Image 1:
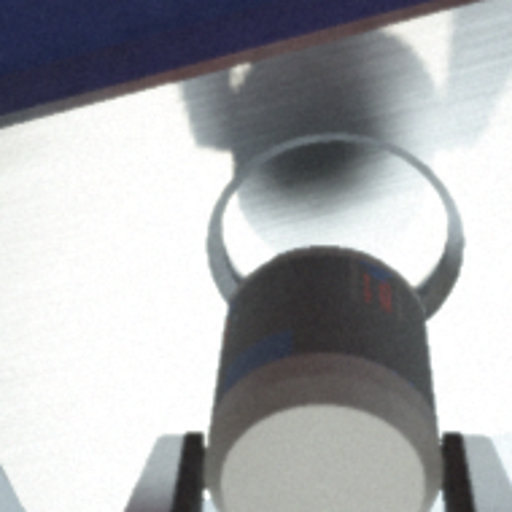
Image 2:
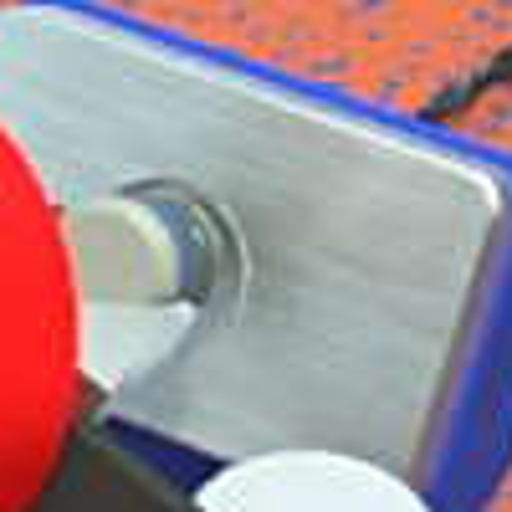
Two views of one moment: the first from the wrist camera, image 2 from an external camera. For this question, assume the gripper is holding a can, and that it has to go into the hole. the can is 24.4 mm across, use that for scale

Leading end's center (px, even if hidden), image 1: (325,321)
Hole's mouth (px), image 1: (335,249)
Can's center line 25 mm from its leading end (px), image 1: (323,471)
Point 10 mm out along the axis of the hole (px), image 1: (336,296)
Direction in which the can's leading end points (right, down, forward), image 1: [0.01, -0.40, 0.91]
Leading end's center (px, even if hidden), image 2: (160,259)
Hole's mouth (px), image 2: (162,270)
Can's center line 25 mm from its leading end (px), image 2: (105,270)
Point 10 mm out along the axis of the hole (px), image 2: (141,274)
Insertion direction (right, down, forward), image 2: [0.37, -0.12, 0.92]
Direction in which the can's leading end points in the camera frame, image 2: [0.36, -0.13, 0.92]
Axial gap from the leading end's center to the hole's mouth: 9.4 mm
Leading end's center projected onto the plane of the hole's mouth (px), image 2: (180,255)
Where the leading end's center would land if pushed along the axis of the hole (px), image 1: (325,276)
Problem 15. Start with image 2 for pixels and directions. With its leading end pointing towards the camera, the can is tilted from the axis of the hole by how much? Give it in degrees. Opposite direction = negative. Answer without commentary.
0
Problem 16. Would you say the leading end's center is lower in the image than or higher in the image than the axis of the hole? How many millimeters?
Higher, 2.0 mm
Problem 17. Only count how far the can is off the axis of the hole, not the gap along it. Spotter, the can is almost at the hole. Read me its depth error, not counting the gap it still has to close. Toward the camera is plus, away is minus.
+3.8 mm
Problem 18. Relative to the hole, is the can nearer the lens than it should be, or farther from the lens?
Nearer
